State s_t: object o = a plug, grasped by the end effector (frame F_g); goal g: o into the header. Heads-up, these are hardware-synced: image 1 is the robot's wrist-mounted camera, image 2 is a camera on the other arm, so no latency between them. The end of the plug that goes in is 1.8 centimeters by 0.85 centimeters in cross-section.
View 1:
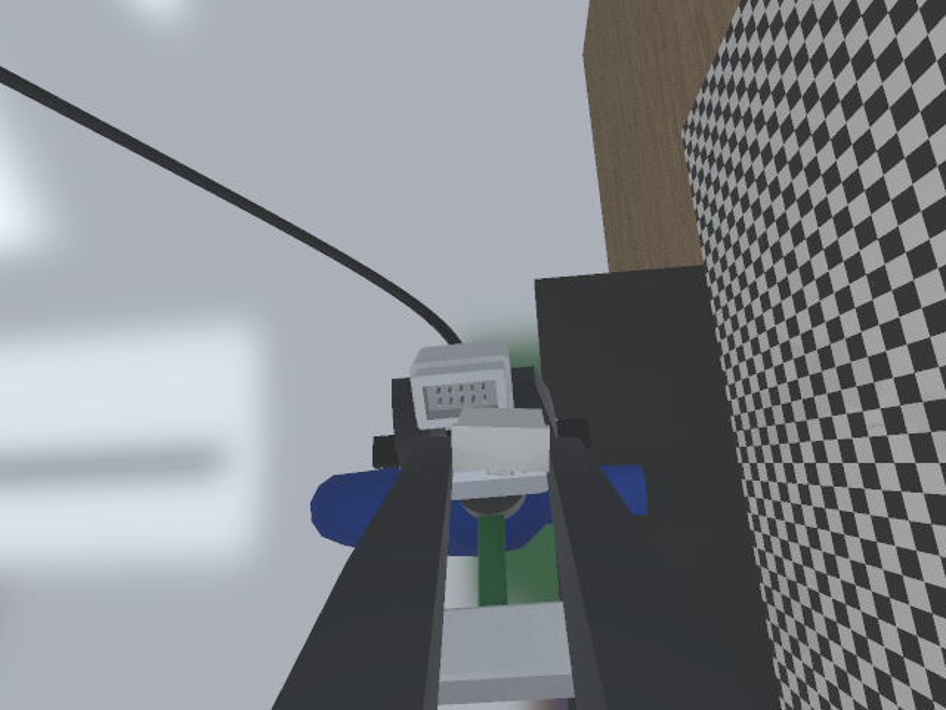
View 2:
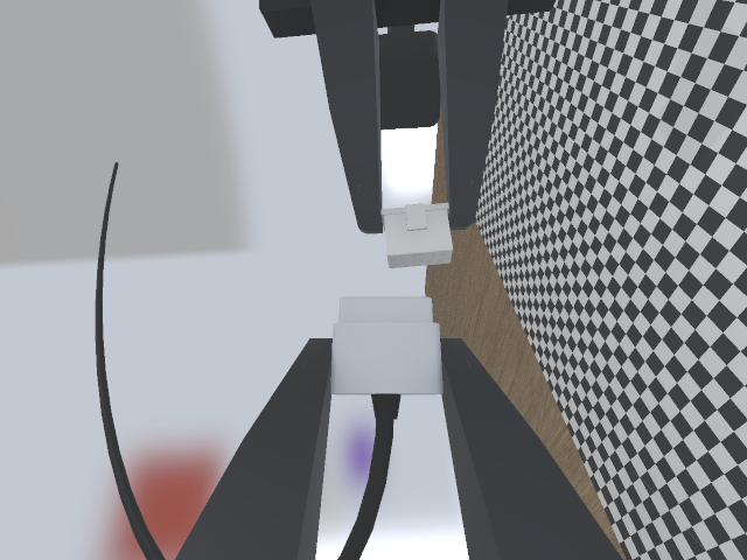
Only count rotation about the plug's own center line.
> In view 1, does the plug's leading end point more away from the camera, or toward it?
away

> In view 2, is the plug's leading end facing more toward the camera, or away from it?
toward
